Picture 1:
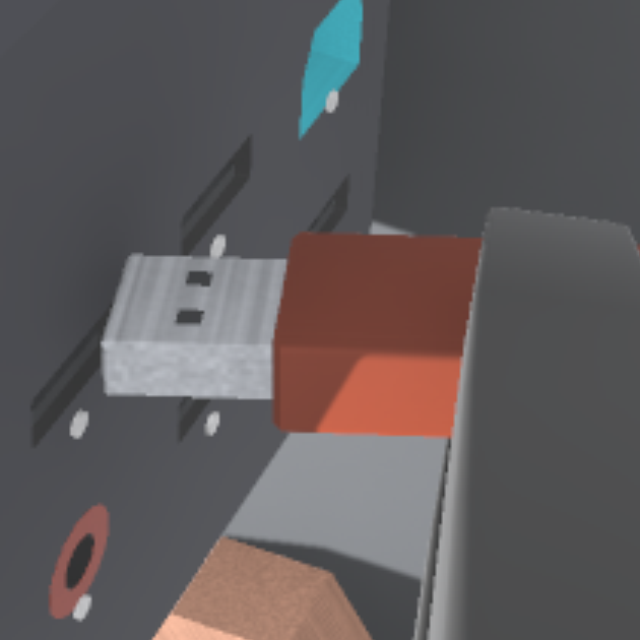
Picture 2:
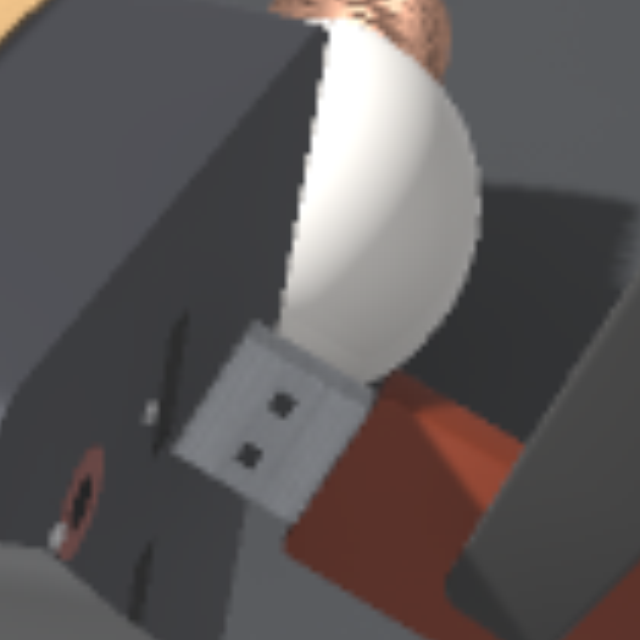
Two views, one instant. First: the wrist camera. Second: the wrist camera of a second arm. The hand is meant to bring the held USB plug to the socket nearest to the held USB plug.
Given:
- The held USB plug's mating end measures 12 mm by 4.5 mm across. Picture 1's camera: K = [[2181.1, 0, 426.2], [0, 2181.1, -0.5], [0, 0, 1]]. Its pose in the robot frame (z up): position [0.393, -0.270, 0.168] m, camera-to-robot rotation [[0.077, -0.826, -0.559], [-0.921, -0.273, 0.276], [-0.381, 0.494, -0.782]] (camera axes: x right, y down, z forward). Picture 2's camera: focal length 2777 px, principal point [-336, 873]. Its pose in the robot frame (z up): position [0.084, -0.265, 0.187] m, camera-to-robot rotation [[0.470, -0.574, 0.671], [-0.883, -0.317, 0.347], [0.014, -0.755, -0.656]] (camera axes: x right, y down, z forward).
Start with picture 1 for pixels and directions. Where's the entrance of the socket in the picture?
[76, 371]

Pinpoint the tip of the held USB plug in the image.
[115, 322]

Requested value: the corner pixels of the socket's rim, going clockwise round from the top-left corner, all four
[117, 296], [117, 343], [32, 450], [30, 402]

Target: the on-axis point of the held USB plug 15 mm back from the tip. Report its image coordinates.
[324, 329]

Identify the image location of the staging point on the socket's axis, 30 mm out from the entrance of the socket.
[459, 512]

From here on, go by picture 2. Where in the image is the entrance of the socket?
[170, 383]

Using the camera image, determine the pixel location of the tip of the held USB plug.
[211, 385]

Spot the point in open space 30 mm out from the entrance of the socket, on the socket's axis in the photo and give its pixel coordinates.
[530, 482]

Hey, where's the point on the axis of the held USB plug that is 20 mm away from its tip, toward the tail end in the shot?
[418, 509]

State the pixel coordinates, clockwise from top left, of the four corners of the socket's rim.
[190, 304], [170, 434], [150, 461], [170, 330]

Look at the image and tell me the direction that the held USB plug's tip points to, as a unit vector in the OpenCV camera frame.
[-0.85, -0.52, 0.05]

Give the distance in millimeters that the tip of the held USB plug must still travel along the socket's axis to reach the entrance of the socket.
2 mm

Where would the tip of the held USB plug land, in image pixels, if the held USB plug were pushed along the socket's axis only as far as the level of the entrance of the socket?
[185, 378]

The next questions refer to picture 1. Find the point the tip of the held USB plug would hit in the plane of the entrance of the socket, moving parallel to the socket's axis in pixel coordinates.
[87, 312]

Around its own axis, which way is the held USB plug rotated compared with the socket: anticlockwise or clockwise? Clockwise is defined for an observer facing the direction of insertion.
clockwise

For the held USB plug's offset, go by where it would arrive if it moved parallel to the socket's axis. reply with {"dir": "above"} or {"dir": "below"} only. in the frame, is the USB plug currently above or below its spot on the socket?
{"dir": "above"}

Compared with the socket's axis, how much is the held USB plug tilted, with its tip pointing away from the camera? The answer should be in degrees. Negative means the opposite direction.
-11

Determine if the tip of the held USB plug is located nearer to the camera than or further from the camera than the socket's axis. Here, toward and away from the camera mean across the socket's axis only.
nearer

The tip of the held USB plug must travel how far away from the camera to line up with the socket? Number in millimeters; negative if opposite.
2
